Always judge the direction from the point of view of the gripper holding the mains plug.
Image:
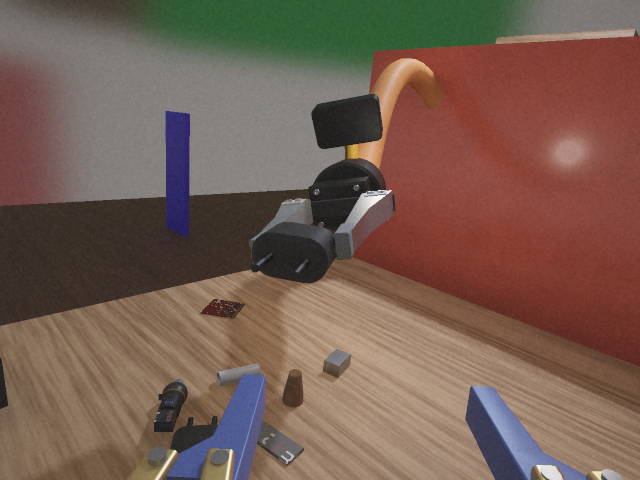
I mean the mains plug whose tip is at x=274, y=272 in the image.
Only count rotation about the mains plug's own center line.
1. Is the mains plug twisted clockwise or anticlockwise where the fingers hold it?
Anticlockwise

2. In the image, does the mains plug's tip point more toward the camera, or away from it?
Toward
